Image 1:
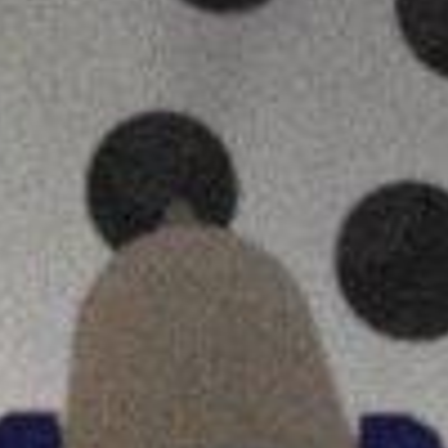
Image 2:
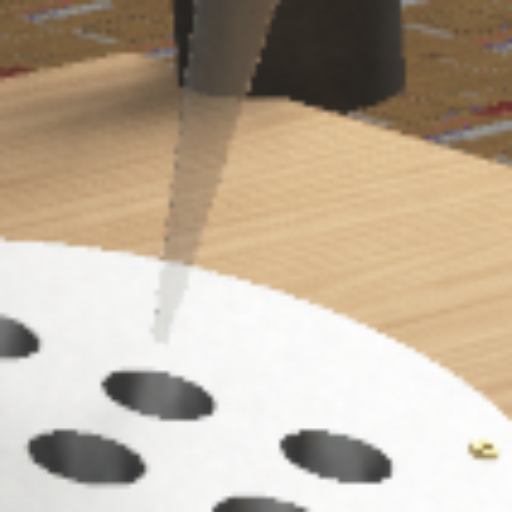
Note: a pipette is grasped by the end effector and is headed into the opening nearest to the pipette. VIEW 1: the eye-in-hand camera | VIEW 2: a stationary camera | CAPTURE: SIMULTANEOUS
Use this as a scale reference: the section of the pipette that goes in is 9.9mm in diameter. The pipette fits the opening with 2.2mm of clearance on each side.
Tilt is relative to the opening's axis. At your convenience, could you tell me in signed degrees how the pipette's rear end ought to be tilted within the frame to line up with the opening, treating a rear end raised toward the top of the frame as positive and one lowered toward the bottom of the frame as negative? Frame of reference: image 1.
+4°
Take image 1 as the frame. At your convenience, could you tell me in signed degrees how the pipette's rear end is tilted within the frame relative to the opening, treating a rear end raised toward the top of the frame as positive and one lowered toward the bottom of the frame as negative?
-4°
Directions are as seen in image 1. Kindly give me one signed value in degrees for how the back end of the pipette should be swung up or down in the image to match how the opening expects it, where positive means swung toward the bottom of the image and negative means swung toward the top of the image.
-4°
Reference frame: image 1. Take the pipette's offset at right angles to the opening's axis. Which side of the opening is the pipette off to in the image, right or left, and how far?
Right, 1.4 mm
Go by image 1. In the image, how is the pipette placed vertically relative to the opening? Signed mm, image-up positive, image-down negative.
-1.1 mm
